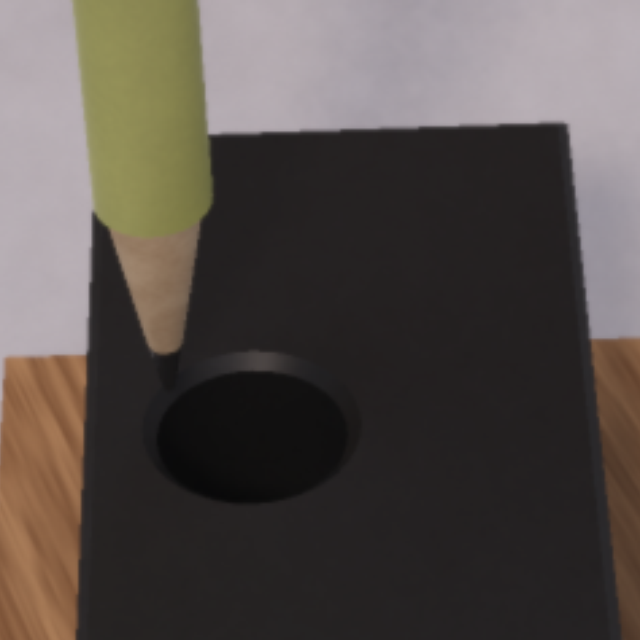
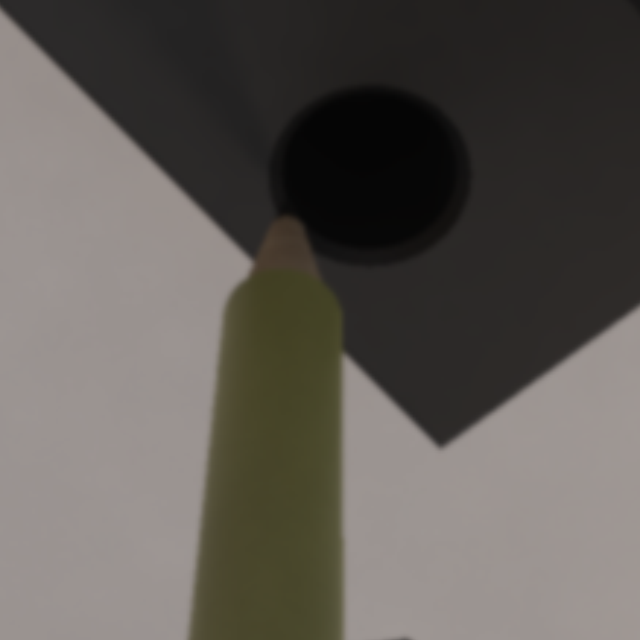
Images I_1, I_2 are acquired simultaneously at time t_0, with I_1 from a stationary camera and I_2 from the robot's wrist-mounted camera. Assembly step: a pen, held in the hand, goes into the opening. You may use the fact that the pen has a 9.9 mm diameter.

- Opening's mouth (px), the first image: [251, 426]
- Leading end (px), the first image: [169, 387]
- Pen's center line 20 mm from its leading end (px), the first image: [153, 210]
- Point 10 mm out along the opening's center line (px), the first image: [247, 341]
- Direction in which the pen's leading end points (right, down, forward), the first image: [0.07, 0.71, 0.70]
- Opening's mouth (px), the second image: [369, 177]
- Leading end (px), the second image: [288, 204]
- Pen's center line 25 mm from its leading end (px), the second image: [281, 345]
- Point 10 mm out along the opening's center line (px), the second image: [374, 228]
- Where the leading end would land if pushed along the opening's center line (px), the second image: [288, 196]
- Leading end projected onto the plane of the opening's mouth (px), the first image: [170, 400]
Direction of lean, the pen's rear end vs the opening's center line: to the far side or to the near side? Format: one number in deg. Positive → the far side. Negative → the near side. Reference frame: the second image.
0
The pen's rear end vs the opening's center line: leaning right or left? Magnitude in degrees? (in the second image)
1 degree left
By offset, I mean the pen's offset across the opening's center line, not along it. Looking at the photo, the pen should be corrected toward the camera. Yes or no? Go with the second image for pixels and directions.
Yes
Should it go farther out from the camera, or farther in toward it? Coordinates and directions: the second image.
Farther in toward the camera, 1.7 mm.
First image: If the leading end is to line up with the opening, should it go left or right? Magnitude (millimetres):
6.9 mm right
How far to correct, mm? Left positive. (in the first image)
-6.9 mm
